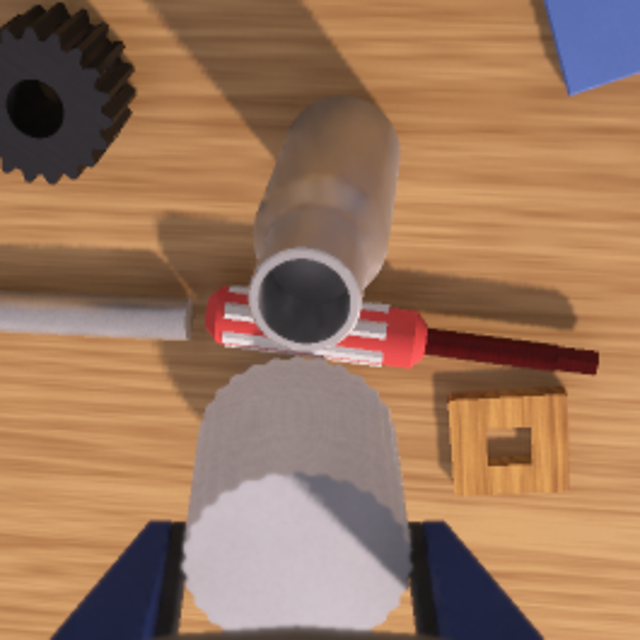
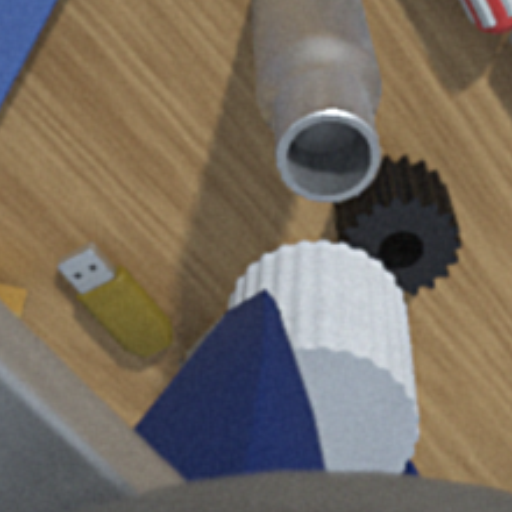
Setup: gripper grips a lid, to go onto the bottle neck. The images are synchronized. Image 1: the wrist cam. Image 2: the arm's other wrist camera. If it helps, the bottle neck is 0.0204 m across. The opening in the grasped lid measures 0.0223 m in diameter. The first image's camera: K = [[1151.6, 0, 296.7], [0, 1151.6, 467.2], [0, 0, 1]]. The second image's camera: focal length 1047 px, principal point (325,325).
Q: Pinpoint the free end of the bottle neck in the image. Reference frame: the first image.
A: (304,302)

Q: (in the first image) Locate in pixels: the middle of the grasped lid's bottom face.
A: (297,444)

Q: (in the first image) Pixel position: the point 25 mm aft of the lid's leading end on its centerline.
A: (297,555)

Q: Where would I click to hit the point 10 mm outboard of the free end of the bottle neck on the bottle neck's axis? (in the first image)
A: (297,328)

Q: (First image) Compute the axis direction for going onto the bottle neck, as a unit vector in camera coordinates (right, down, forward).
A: [0.12, -0.56, 0.82]

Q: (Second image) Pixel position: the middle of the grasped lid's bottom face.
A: (317,318)

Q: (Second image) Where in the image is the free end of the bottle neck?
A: (329,159)

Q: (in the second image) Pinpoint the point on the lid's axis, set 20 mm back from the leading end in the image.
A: (316,398)

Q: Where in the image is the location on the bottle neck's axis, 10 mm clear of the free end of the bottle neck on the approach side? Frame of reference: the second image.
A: (333,186)

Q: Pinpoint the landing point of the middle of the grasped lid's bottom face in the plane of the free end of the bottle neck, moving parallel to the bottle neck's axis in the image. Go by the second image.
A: (299,150)

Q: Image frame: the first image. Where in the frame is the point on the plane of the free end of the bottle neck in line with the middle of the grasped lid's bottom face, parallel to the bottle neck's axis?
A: (331,285)

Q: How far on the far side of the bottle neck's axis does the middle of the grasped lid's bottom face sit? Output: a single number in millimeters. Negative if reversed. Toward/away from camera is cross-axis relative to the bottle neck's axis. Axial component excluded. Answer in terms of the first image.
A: -4.5

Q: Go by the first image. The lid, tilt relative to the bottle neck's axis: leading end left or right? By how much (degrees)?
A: Left, 6.6°

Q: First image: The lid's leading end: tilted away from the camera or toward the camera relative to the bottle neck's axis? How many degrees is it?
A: Away, 1.7°

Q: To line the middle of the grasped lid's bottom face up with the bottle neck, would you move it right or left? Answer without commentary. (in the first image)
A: Left

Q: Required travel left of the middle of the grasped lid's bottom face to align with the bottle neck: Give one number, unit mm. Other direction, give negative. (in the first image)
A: 4.1

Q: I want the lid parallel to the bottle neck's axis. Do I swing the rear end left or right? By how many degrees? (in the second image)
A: Right, 3.5°

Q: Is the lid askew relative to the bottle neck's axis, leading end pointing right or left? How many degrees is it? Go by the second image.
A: Right, 3.5°

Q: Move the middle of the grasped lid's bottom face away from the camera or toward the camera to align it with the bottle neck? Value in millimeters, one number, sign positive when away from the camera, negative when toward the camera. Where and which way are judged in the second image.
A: 2.7
